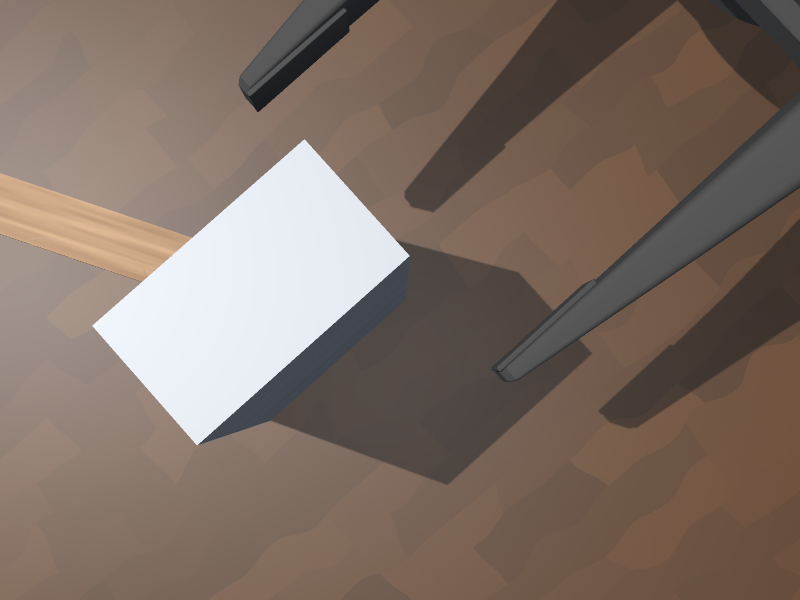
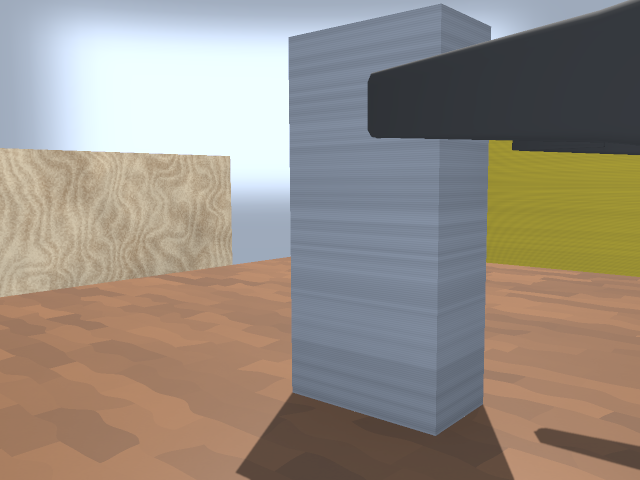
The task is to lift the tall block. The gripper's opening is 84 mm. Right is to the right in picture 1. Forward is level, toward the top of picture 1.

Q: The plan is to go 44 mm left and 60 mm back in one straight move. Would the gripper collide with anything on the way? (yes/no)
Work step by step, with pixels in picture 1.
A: Path of the gripper's tip: (372, 235) to (181, 491)
Height above the table: 94 mm to 94 mm
Nothing is in the way.
Answer: no
